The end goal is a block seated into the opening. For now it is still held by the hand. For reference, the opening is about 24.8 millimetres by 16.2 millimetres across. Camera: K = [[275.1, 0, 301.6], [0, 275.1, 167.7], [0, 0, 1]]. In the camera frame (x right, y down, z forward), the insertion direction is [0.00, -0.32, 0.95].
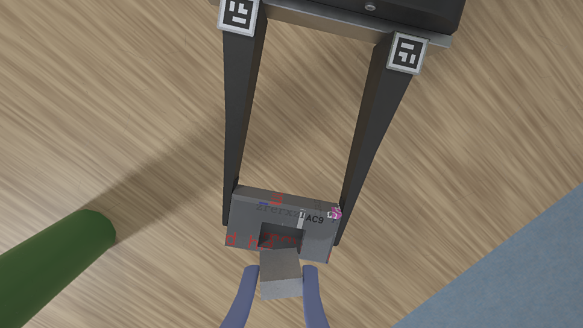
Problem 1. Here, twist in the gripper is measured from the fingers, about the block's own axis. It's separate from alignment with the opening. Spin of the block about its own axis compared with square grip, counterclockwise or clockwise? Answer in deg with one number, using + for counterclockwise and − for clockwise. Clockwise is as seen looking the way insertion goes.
0
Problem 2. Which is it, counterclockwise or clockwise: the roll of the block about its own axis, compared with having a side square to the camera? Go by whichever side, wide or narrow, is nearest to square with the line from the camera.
clockwise
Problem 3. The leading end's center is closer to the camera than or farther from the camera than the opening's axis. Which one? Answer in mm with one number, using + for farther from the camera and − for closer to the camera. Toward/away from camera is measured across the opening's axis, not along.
4.8
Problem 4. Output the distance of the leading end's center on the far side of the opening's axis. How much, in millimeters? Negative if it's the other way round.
4.8
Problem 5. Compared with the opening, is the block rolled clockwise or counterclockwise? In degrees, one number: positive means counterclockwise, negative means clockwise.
12
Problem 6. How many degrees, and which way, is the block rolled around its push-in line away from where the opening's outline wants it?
12° counterclockwise.
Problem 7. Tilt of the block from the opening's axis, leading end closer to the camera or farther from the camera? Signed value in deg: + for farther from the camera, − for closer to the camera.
-1
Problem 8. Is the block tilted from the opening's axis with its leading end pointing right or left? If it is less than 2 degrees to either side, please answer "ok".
left
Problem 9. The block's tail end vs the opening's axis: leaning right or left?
right
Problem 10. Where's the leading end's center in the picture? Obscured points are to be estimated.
(278, 257)
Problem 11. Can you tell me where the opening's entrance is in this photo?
(281, 238)
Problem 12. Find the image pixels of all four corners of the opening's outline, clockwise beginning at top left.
(261, 221), (306, 229), (300, 254), (257, 246)
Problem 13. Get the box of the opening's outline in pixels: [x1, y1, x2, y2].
[257, 221, 306, 254]
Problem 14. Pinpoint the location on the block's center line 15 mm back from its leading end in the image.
(280, 278)
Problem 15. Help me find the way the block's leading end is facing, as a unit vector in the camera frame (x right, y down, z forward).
[-0.15, -0.35, 0.92]
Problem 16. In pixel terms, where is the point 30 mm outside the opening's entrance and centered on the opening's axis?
(277, 275)
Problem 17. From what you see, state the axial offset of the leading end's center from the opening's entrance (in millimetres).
10.7
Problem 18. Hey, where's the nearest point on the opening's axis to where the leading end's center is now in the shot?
(280, 249)
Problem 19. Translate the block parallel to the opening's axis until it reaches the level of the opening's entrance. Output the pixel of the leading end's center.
(279, 245)
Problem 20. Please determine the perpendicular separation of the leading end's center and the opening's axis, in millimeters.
4.8
